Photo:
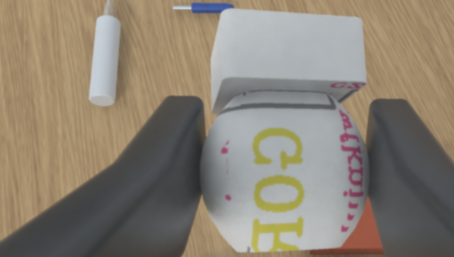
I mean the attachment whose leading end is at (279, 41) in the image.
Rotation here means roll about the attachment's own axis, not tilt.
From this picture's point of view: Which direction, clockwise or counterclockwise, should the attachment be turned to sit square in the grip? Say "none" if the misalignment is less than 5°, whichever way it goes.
Counterclockwise
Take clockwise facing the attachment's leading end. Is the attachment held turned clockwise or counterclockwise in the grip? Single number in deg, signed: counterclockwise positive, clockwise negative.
+13.5
